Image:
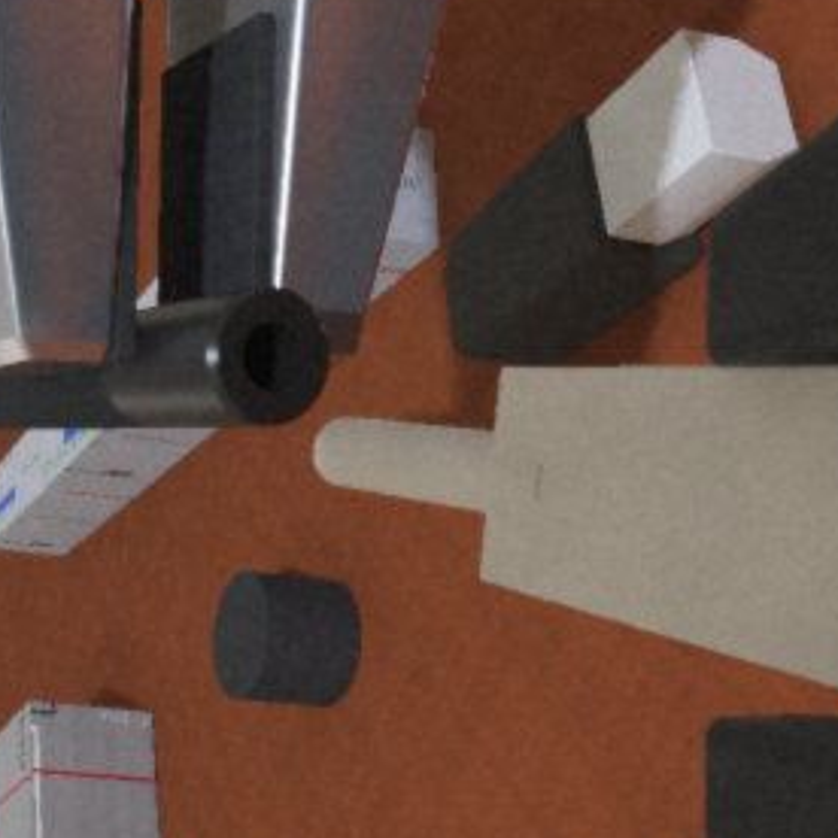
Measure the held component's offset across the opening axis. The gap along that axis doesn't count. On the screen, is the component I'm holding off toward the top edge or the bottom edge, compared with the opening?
bottom
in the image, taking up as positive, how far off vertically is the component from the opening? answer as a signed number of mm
-5.3 mm
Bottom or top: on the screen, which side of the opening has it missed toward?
bottom
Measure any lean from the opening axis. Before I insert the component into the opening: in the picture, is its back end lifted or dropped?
Dropped
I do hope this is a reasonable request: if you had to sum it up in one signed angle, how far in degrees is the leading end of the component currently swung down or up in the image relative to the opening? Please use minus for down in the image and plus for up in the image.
+4°
